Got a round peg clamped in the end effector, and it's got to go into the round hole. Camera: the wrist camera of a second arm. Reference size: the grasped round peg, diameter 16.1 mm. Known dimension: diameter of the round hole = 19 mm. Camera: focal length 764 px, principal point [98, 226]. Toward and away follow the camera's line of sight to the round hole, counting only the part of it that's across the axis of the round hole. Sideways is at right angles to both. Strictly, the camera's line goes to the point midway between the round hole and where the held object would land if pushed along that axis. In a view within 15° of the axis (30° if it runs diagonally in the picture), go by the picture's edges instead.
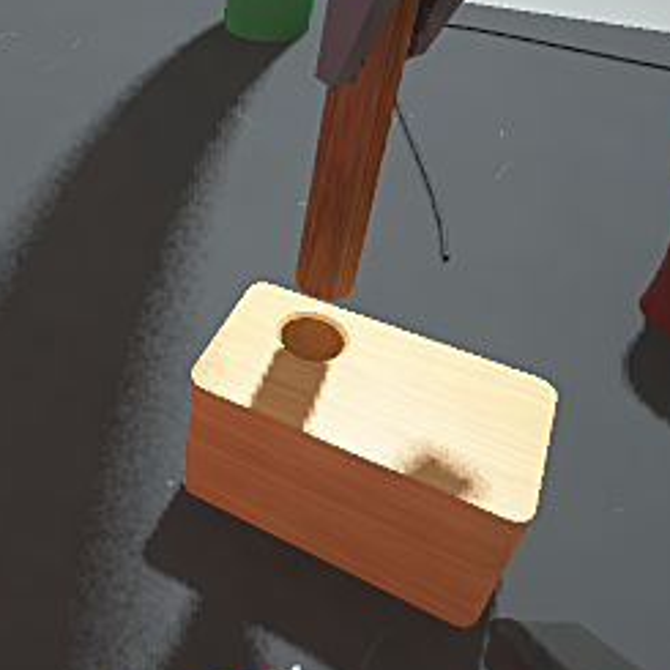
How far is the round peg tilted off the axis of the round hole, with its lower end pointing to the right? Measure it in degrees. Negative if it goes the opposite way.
0
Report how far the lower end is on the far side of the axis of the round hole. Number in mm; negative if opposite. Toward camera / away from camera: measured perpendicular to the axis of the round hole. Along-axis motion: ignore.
-0.1
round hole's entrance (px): [312, 335]
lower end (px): [323, 281]
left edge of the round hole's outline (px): [280, 328]
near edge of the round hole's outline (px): [308, 357]
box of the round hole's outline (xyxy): [280, 314, 344, 358]
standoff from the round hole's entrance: 21.5 mm
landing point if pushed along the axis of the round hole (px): [313, 336]
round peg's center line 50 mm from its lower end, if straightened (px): [354, 125]
